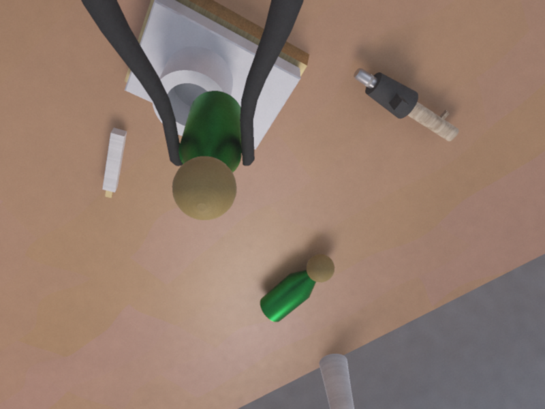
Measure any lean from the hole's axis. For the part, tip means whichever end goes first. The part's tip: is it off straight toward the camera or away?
Away, by 7°.
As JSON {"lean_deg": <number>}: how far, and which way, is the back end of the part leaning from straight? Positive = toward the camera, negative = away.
{"lean_deg": 7}
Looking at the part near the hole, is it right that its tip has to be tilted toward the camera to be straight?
Yes
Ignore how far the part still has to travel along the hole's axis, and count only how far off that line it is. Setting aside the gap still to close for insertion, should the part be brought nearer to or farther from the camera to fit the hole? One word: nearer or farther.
farther
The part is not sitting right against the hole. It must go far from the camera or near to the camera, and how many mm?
Far from the camera, by 8 mm.
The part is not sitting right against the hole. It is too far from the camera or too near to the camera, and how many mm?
Too near to the camera, by 8 mm.
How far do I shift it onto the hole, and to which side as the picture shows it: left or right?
11 mm to the left
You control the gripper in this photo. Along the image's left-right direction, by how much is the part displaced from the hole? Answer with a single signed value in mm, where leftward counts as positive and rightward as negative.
-11 mm
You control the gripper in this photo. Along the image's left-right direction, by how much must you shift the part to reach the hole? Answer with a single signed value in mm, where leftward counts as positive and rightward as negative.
+11 mm
